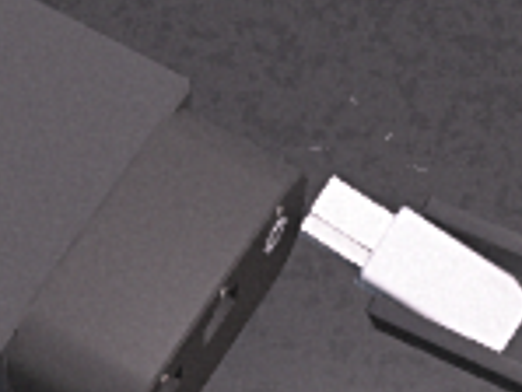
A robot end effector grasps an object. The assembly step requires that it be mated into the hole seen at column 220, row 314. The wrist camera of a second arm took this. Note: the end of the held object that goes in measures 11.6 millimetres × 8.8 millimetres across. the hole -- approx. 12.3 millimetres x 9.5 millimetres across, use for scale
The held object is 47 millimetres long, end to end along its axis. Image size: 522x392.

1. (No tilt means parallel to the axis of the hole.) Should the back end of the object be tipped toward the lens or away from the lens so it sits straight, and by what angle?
Toward the lens, 9°
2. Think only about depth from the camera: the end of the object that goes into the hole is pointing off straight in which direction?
Toward the camera
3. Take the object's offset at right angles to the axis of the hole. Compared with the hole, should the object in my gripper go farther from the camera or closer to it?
It should go closer to the camera.
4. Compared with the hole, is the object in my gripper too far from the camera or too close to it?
It's too far from the camera.
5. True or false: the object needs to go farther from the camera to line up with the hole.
False
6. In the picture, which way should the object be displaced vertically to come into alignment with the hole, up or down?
Down
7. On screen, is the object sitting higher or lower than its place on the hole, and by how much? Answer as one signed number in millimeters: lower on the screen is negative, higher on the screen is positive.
+27 mm
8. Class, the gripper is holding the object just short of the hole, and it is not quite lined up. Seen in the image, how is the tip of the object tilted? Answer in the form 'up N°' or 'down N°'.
up 4°
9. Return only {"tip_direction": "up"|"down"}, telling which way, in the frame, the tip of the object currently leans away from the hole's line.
{"tip_direction": "up"}
